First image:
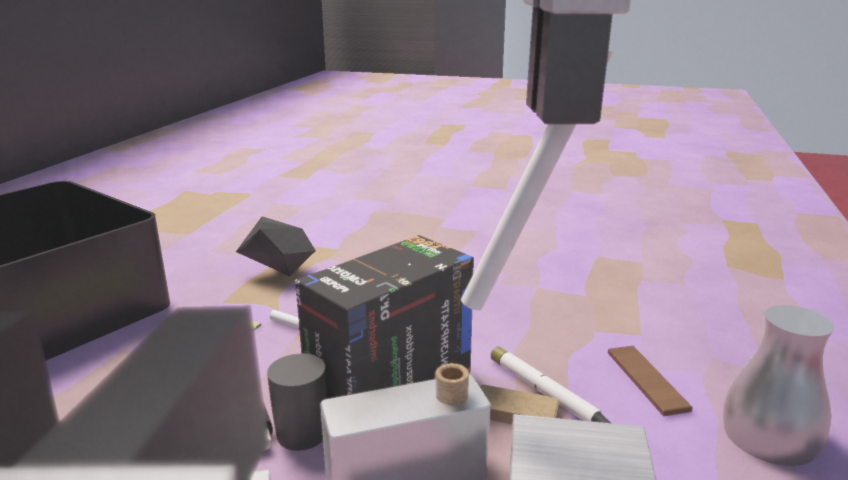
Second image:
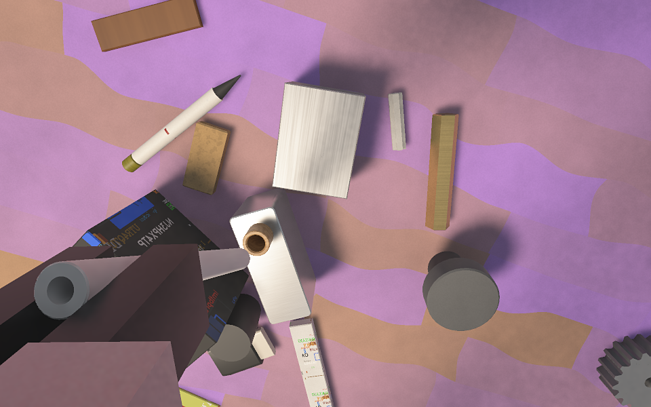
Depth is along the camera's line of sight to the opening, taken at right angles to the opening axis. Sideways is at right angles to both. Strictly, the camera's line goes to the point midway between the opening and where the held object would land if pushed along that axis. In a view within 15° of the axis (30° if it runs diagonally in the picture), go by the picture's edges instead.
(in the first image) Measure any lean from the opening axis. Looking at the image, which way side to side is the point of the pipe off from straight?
Left

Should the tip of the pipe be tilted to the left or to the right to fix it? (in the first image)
The tip should be tilted to the right.

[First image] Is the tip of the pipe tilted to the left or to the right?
The tip is tilted to the left.

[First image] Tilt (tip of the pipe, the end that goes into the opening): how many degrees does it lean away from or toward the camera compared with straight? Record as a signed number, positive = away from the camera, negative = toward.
-2°

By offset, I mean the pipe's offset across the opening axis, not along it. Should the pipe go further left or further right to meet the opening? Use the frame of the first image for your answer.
left
